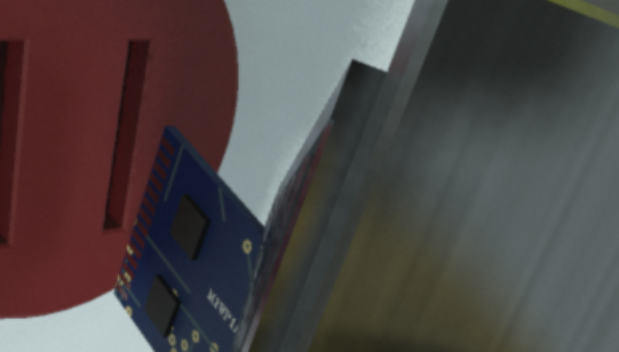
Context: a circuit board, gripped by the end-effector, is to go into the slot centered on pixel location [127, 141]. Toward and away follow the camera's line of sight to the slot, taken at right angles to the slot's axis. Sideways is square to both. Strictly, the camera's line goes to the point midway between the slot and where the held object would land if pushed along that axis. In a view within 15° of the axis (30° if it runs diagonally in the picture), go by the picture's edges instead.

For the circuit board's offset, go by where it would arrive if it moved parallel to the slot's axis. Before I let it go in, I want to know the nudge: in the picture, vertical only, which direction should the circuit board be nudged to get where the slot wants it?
Up

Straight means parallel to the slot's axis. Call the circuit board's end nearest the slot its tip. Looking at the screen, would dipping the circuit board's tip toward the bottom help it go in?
Yes

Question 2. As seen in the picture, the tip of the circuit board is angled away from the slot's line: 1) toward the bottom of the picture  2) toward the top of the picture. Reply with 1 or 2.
2

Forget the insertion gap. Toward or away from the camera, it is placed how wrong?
Too much toward the camera

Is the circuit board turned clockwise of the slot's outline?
Yes.

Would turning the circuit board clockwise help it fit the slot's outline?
No.
